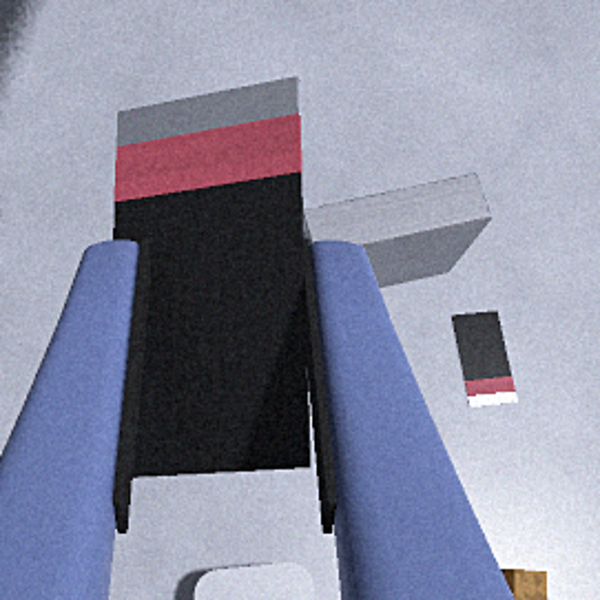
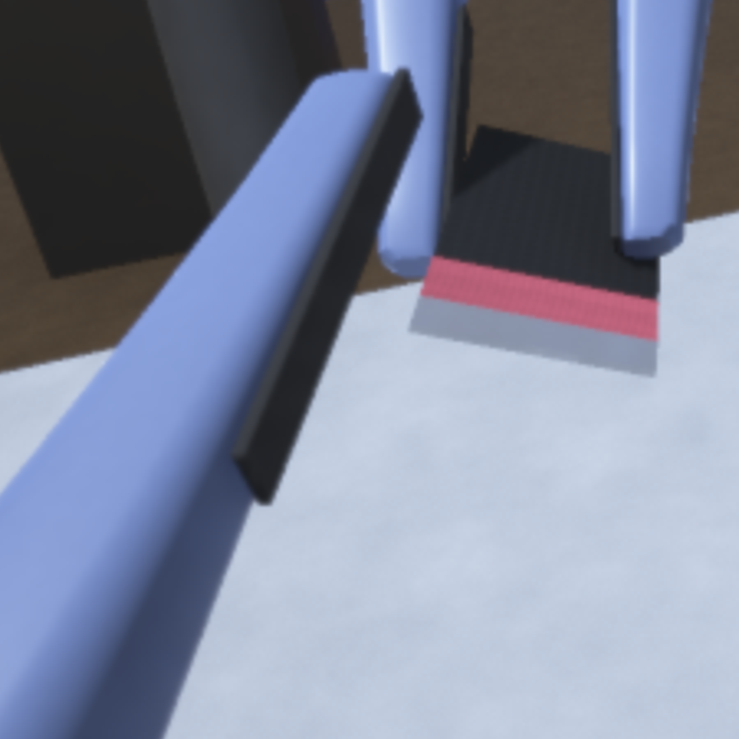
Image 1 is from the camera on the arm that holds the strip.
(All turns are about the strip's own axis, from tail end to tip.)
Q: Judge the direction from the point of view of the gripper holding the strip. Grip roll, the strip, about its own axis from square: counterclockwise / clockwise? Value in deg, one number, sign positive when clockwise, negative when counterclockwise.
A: -19

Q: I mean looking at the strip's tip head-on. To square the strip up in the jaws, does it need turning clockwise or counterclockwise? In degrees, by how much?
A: Counterclockwise, 19 degrees
